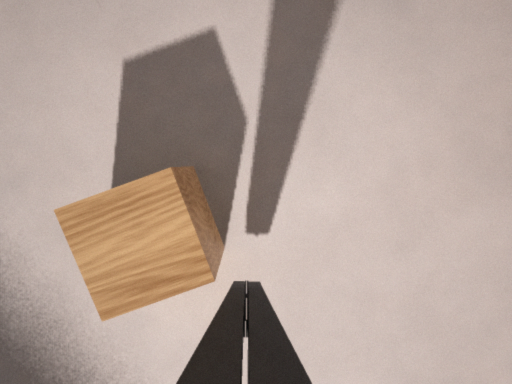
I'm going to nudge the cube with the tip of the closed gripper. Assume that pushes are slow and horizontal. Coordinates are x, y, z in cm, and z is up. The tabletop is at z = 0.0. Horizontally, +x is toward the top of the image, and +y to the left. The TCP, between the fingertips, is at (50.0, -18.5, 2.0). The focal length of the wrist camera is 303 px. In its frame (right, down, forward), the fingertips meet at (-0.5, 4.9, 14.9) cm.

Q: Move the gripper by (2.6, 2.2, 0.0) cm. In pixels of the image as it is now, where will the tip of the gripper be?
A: (200, 238)

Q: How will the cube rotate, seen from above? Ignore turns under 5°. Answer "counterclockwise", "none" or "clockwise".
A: counterclockwise
